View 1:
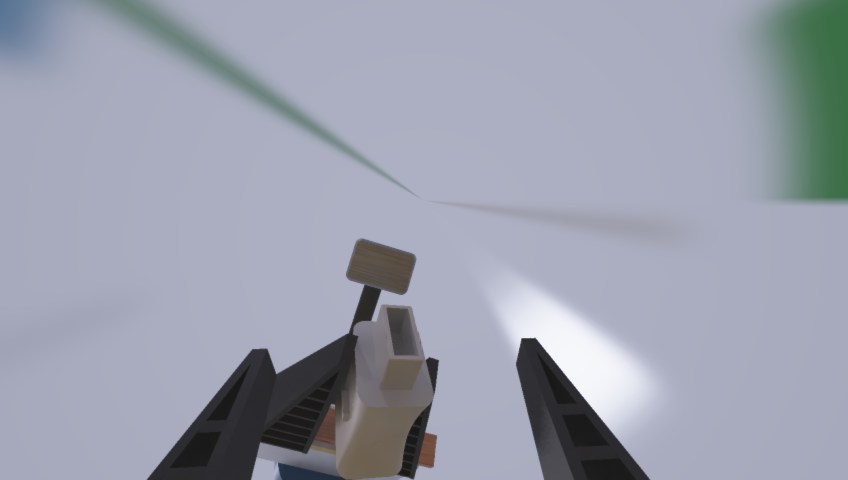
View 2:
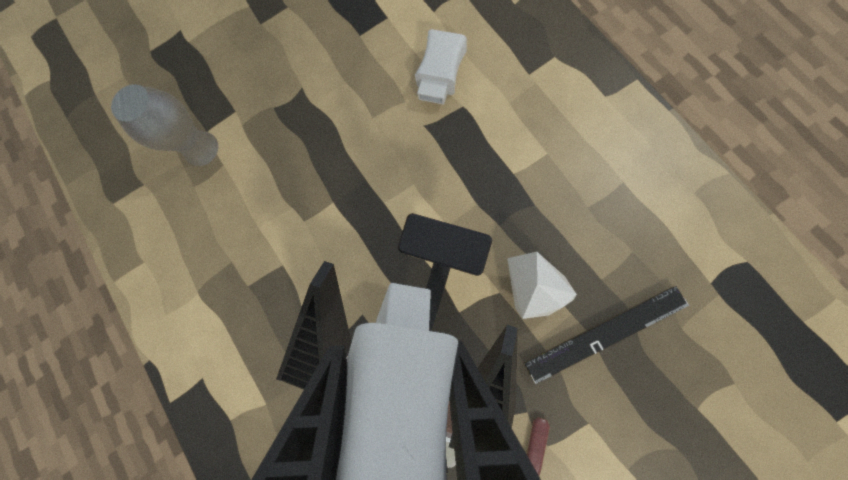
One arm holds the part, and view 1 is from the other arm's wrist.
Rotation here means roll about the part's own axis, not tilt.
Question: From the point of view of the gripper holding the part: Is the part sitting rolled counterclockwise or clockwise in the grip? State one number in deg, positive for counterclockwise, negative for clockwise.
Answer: -13.6

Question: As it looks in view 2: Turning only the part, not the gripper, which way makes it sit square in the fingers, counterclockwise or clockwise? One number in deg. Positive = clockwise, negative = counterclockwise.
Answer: -13.6

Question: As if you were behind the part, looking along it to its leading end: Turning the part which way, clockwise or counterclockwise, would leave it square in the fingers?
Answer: counterclockwise

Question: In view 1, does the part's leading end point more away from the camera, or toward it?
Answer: toward
